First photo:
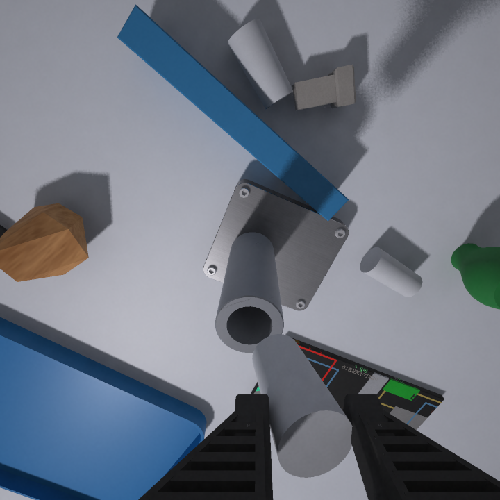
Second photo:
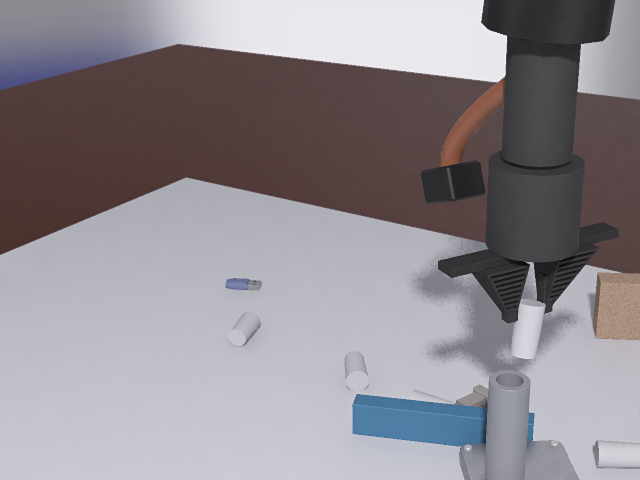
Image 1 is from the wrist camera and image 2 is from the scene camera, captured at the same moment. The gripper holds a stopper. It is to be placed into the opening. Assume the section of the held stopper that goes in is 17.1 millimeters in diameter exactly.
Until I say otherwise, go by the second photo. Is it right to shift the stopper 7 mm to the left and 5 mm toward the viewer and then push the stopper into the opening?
Not yet. Tilt the stopper's rear end 5 degrees to the left and 13 degrees toward the viewer, pivoting on its leading end. Then make that move, and push it straight in.
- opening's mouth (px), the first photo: x=249, y=326
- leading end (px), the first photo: x=276, y=356
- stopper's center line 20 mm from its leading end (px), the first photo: x=295, y=399
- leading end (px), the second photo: x=523, y=354
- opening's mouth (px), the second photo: x=509, y=380
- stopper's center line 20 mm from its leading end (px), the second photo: x=527, y=324
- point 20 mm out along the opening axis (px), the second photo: x=511, y=352
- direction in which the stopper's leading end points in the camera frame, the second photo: [-0.11, 0.98, 0.19]
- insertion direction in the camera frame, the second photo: [0.03, 0.92, 0.38]
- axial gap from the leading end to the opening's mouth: 16 mm
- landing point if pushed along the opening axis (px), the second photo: x=521, y=376
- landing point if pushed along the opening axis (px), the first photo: x=273, y=326
